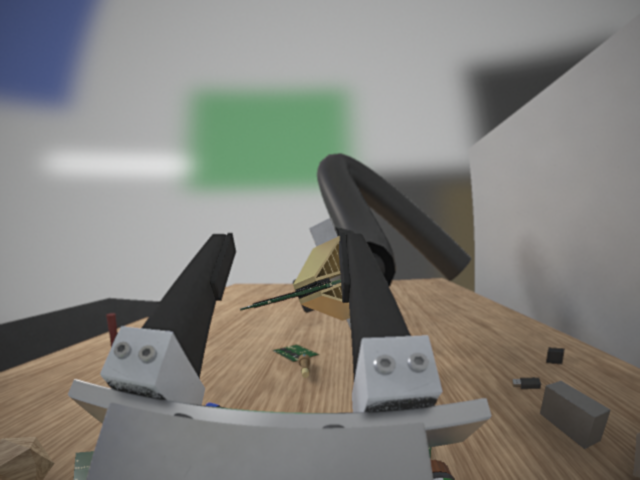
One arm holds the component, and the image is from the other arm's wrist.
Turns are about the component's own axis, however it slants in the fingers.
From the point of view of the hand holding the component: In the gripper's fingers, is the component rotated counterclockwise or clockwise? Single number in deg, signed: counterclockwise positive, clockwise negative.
6

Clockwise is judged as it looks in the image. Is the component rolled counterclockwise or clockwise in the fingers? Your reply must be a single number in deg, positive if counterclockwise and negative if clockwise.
-6
